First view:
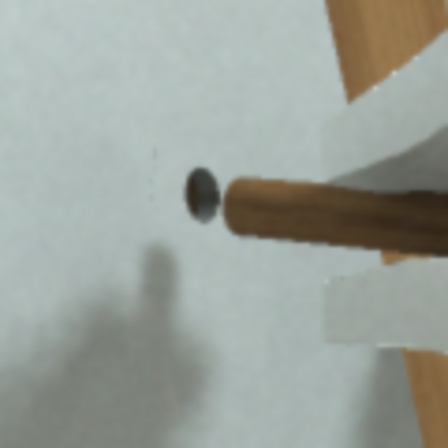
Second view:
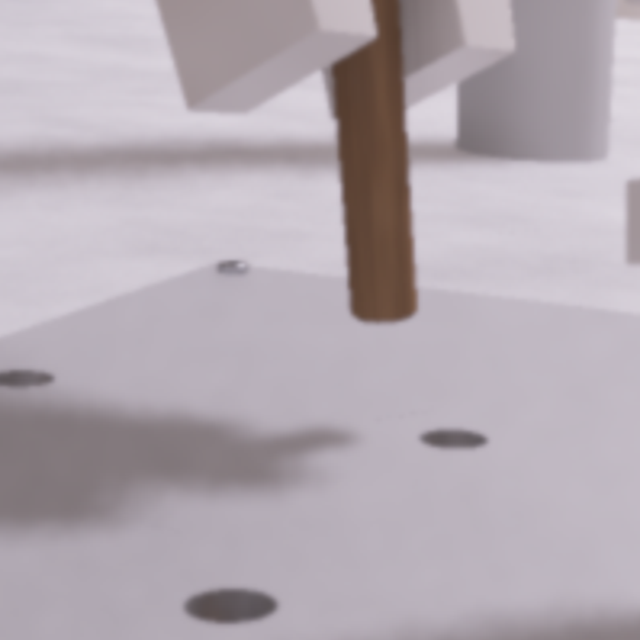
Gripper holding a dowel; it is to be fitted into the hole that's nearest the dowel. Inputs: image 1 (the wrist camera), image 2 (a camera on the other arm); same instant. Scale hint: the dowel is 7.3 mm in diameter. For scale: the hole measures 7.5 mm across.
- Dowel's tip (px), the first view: [237, 206]
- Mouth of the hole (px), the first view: [202, 195]
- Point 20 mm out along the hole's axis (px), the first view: [325, 188]
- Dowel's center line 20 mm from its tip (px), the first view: [370, 218]
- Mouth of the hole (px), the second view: [453, 439]
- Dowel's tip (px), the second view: [384, 315]
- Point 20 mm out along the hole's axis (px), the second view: [460, 256]
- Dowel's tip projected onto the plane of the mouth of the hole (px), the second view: [381, 425]
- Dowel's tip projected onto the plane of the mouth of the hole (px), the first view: [161, 210]
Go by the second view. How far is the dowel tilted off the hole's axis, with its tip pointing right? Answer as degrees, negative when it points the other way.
+5
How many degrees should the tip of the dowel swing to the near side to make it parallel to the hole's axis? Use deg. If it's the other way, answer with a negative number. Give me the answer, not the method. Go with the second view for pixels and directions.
+4
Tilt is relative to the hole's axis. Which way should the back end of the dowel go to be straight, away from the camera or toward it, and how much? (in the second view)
Away from the camera, 4 degrees.
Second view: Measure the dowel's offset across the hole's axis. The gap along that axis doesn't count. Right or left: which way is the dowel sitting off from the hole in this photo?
left
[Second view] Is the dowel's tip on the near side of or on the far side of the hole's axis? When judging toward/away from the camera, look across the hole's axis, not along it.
Far side
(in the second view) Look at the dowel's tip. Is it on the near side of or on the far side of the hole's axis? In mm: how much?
Far side, 4.2 mm
